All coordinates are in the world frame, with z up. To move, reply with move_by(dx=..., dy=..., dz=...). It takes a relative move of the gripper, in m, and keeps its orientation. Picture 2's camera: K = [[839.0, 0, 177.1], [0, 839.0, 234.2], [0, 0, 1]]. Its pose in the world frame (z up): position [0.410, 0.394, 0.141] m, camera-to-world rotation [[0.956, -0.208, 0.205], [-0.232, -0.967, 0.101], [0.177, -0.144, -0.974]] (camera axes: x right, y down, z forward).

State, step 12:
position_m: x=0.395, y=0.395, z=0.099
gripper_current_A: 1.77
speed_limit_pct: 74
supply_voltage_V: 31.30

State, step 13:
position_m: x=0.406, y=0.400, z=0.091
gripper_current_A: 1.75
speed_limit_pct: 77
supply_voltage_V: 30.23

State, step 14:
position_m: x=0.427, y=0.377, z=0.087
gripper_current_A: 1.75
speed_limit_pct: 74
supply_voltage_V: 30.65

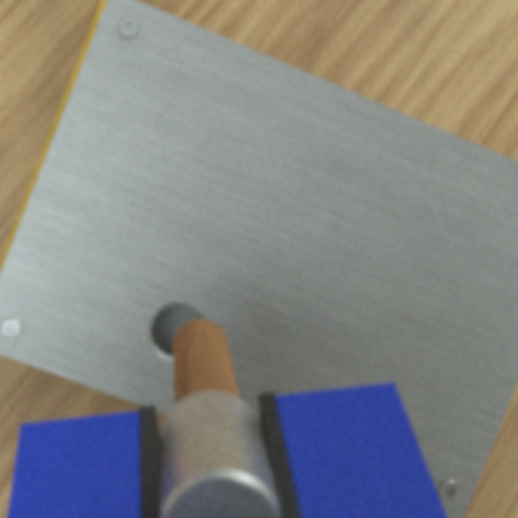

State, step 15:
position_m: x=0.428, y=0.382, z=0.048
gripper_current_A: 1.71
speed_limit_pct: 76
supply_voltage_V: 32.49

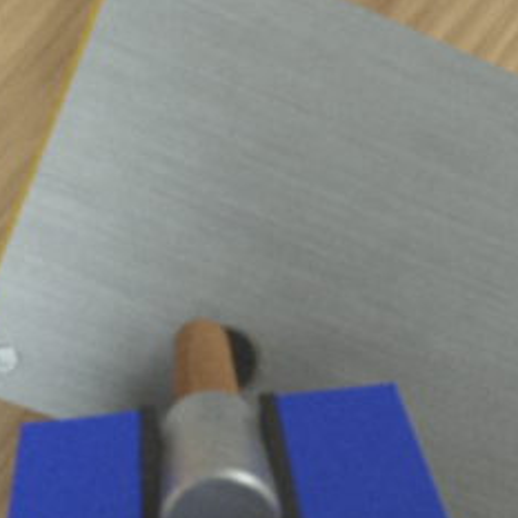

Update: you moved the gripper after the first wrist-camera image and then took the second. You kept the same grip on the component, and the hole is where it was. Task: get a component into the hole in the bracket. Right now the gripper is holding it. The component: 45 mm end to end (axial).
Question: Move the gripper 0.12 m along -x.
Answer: move_by(dx=-0.120, dy=0.000, dz=0.000)
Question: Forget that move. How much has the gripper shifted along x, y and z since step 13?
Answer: x=0.022, y=-0.018, z=-0.043
